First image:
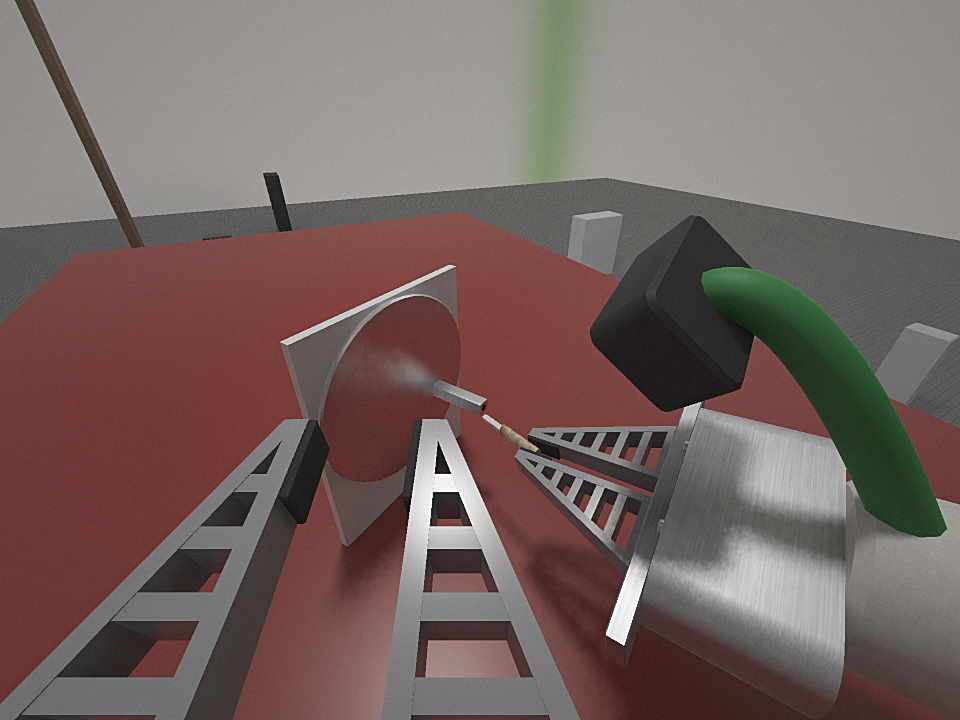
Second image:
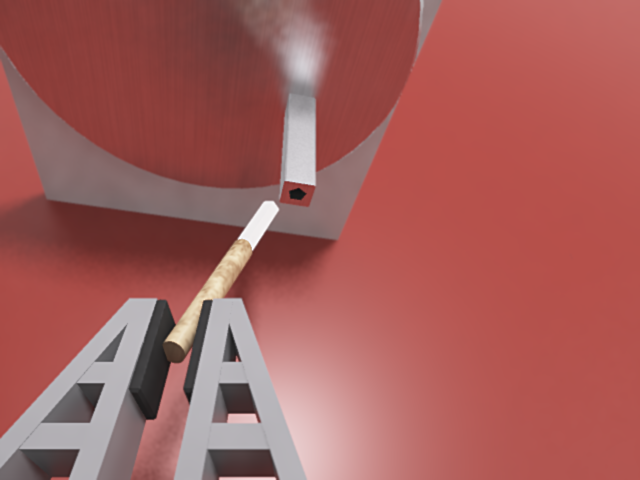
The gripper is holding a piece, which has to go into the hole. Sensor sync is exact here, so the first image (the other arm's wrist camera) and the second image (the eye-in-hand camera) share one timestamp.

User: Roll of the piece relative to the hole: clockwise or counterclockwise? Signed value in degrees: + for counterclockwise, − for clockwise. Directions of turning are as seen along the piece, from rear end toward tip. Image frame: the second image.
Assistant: -7.9
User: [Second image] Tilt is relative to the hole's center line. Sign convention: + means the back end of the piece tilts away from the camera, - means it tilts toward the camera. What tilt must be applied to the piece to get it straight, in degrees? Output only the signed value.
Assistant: +10.0
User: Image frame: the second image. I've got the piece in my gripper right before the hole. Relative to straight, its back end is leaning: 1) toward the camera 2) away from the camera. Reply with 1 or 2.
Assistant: 1
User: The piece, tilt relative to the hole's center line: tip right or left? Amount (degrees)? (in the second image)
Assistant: right, 19.0°
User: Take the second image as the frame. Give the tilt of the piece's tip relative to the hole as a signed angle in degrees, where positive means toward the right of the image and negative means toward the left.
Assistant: +19.0°
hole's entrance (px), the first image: [483, 407]
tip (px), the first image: [484, 417]
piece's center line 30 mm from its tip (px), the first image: [524, 445]
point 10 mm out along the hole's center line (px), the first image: [500, 414]
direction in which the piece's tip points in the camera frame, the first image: [-0.59, -0.33, 0.74]
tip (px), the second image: [270, 207]
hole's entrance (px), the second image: [297, 194]
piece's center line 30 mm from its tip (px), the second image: [200, 311]
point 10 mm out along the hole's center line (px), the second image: [296, 230]
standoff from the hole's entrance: 4.1 mm
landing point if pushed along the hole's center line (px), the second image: [272, 193]
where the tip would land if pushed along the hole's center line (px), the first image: [478, 414]
